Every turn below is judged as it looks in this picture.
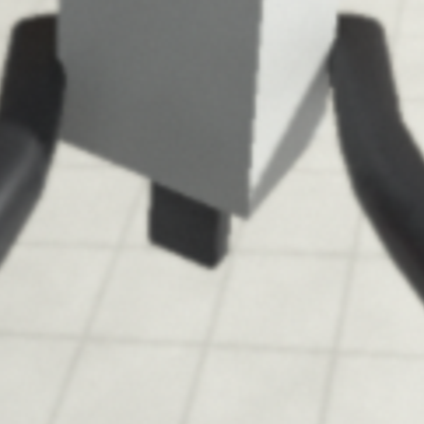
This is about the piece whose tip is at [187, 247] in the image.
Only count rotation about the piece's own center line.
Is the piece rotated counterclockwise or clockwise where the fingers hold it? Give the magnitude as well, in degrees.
clockwise, 30.5°

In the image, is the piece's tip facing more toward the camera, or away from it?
away
